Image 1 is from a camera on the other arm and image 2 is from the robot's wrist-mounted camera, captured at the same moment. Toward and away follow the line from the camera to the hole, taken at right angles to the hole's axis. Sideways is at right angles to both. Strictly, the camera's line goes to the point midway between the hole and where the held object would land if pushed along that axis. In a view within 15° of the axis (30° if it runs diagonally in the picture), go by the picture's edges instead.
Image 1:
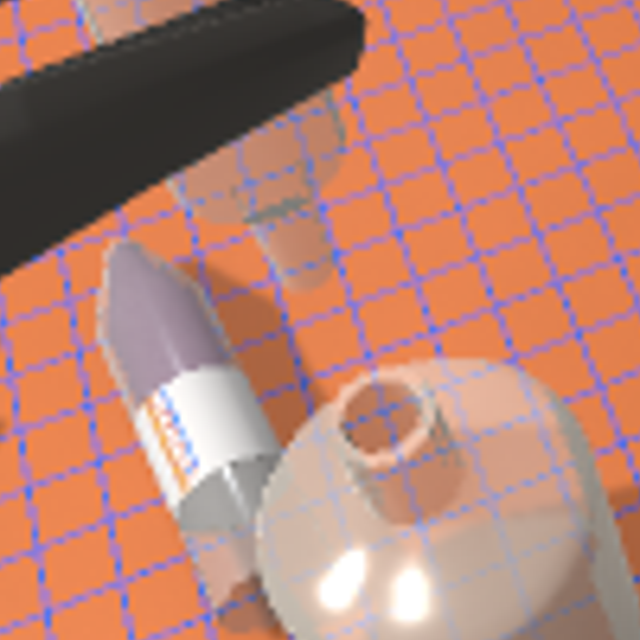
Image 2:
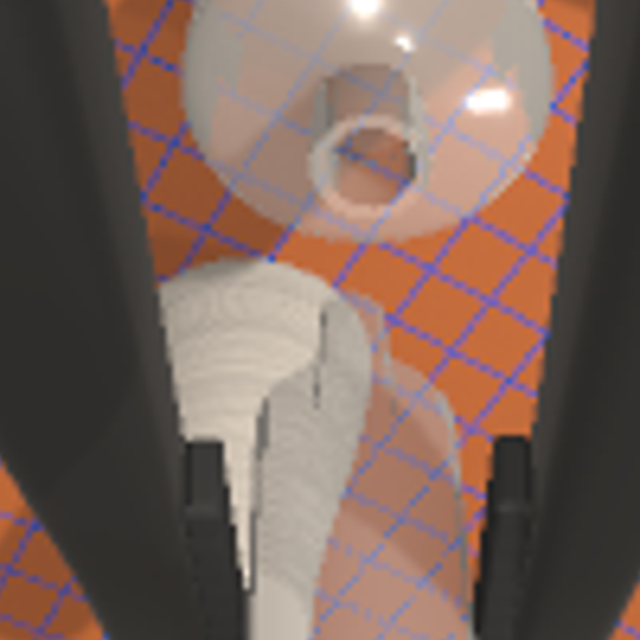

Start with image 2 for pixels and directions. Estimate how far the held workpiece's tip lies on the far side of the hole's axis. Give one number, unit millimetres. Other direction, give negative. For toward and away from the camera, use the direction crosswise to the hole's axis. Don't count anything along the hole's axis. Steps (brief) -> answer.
Image 2: leading end at (352, 317), hole at (370, 167)
Image 1: leading end at (306, 269), hole at (381, 416)
Let g be the gap along the axis, d the offset away from image 2's camera, and s the offset to the right in image 2
s ≈ -1.9 mm
In image 2 it looks 11.8 mm out along the axis: 0.41 g + 0.91 d + 0.01 s = 11.8
In image 1 it looks 0.1 mm across the axis (right is positive): 0.91 d - 0.41 s = 0.1
Solving: g = 30.5 mm, d = -0.7 mm
=> -0.7
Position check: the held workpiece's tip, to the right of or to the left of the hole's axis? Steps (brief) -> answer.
Leading end at (352, 317), hole at (370, 167)
Gap along the axis ≈ 30.1 mm
Pushed straight in, it lands at (349, 161)
Its miss has a component of 20.8 px to the left
Scale that way ≈ 11.01 px/mm
Offset = 20.8 / 11.01 = 1.9 mm
=> left
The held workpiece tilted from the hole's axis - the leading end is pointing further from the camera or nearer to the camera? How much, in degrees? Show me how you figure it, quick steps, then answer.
If it were straight, the held workpiece would be seen about 30° from end-on
It's seen about 32° from end-on
Its rear end leans 32 - 30 = 2° further from the camera, so its leading end points nearer to the camera
=> 2° nearer
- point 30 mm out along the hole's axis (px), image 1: (297, 254)
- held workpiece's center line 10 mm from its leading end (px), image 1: (277, 199)
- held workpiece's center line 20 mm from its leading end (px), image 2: (356, 471)
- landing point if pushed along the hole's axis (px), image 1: (390, 430)
